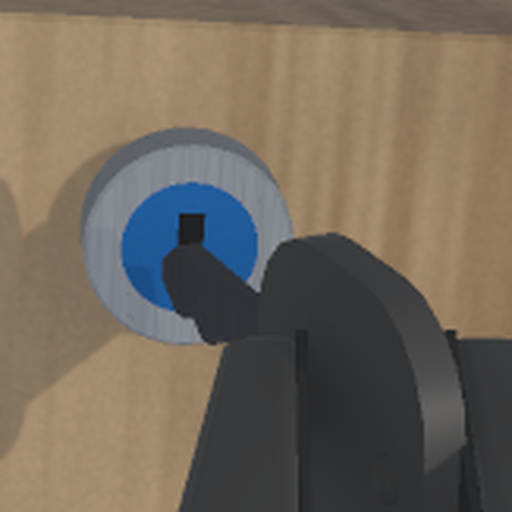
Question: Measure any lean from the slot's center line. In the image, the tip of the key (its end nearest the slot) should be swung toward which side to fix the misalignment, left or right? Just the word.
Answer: right

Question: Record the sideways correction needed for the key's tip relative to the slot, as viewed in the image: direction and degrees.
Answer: Right, 17°

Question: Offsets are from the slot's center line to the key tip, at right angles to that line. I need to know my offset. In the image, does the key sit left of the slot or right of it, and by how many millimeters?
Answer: Left of it, 1.8 mm

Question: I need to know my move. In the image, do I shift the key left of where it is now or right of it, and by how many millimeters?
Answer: Right of it, 1.8 mm

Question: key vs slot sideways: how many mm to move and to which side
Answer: 1.8 mm, right

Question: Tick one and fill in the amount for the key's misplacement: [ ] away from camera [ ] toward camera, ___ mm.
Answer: Toward camera, 1.9 mm

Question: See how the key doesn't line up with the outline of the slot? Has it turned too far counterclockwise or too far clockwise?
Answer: counterclockwise

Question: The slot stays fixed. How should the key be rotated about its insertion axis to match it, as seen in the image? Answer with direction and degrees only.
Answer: clockwise 4 degrees

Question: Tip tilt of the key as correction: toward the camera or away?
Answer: As correction, the tip should be tilted 6° away from the camera.
